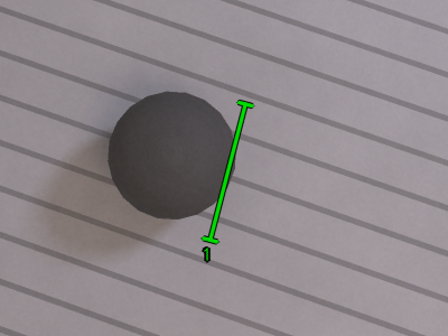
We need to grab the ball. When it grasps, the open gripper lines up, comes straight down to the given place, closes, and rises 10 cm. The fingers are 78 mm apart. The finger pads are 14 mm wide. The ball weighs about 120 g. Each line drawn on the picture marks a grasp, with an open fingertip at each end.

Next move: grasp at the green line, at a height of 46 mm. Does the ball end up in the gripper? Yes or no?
No
